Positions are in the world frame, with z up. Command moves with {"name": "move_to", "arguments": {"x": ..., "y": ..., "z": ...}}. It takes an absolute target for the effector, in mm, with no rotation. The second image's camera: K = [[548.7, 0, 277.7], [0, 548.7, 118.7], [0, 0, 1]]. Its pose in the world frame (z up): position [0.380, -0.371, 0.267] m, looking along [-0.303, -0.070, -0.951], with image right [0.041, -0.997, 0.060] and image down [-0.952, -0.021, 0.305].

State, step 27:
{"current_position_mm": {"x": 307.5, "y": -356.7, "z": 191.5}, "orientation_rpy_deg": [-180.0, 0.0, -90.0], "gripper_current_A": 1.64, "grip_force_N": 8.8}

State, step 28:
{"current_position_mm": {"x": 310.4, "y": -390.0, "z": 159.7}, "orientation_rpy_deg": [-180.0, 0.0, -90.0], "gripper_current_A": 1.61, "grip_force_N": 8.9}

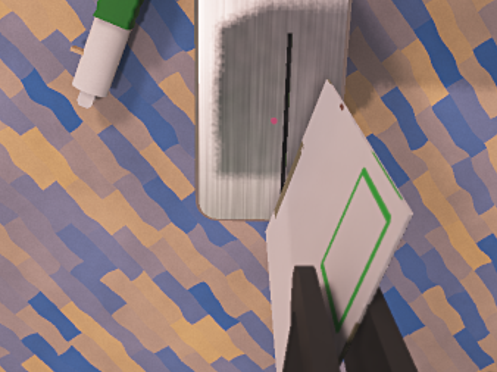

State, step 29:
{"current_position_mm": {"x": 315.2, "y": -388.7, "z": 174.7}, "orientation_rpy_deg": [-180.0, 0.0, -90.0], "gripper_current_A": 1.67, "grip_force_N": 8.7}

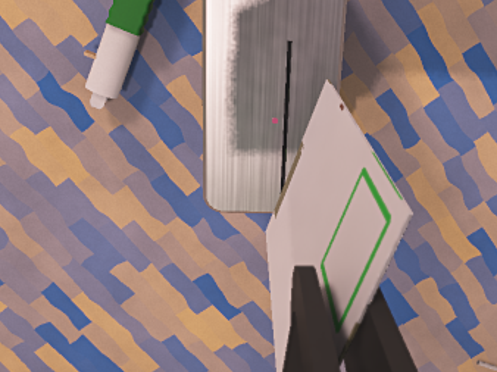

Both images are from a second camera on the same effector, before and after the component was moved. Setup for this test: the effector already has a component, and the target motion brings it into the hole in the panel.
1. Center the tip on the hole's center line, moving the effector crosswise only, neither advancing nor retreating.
{"name": "move_to", "arguments": {"x": 322.0, "y": -386.4, "z": 174.7}}
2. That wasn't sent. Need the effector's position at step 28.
{"x": 310.4, "y": -390.0, "z": 159.7}
